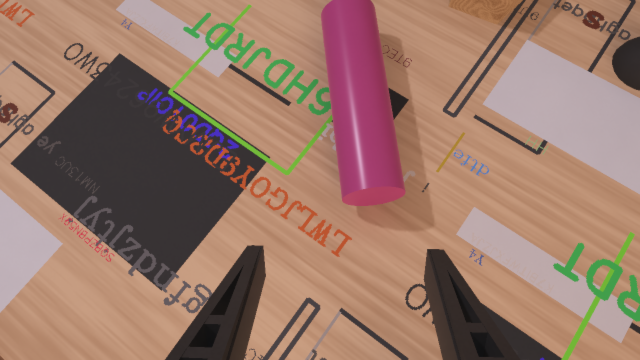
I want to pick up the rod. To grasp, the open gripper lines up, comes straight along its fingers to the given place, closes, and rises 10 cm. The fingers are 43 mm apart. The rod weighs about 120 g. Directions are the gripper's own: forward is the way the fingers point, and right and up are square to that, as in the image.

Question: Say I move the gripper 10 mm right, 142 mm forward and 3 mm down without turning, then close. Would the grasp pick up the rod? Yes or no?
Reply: No

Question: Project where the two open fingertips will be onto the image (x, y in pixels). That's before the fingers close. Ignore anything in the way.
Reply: (325, 113) and (402, 113)

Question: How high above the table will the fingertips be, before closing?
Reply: 42 mm

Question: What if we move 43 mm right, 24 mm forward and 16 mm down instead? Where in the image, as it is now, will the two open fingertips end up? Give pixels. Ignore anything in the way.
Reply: (409, 257) and (542, 260)

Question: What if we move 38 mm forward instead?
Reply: (283, 195) and (408, 197)

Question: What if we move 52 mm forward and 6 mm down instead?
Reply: (288, 189) and (402, 191)

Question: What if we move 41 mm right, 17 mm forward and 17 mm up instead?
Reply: (415, 178) and (572, 180)
